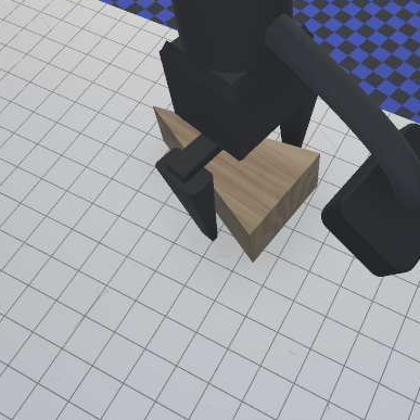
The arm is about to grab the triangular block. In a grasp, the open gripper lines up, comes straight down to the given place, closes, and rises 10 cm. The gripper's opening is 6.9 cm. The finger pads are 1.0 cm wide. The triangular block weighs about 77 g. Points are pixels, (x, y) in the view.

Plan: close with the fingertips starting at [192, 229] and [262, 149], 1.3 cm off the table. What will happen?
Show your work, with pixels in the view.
Way in: clear.
The fingers overlap it by 2.4 cm from their tips.
Width at the pads: 4.4 cm
Once gripped, the pads press on it about 20° from head-on.
Weight: about 77 g
Center of mass: [241, 178], 0.4 cm horizontally from the middle of where it's gripped
The pads can hold that.
Answer: It's held firmly, and lifts cleanly.
